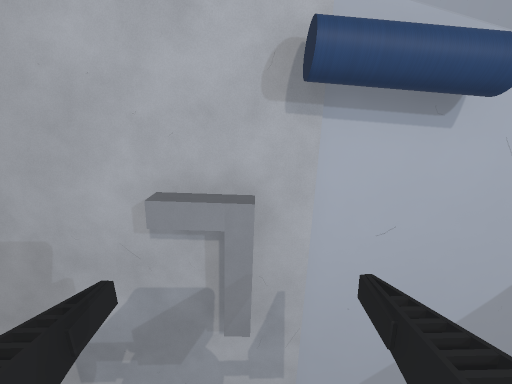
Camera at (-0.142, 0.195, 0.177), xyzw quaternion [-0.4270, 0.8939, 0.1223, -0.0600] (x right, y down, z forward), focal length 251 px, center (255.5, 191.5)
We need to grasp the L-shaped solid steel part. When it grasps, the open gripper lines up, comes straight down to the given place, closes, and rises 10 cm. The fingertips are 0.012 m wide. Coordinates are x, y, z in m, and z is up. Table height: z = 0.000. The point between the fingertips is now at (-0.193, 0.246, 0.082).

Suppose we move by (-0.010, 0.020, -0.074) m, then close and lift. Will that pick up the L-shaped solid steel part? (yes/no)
yes

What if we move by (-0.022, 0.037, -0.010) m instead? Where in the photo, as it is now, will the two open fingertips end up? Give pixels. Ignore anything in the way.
(110, 345) and (314, 340)

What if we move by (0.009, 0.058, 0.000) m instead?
(17, 345) and (243, 340)

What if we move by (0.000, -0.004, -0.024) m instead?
(145, 258) and (347, 253)
